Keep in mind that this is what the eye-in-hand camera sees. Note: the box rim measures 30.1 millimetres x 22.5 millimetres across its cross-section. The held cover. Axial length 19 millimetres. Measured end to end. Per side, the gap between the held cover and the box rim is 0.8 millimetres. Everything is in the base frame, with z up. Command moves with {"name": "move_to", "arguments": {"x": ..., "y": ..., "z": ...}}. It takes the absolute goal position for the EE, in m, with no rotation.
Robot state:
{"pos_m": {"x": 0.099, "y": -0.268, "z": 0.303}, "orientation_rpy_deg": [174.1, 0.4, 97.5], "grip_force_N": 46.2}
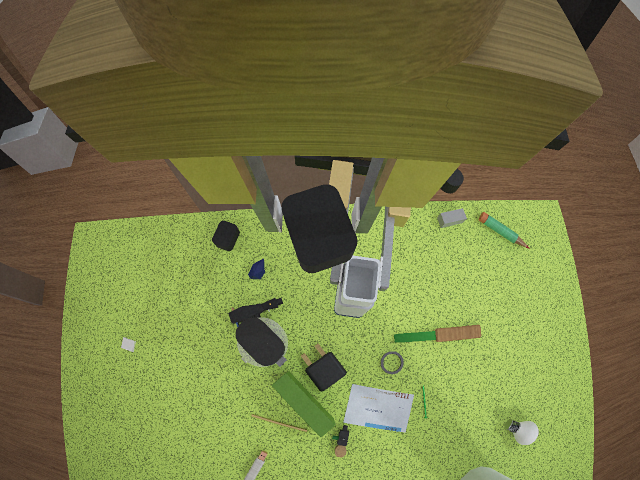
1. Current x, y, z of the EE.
{"x": 0.099, "y": -0.268, "z": 0.303}
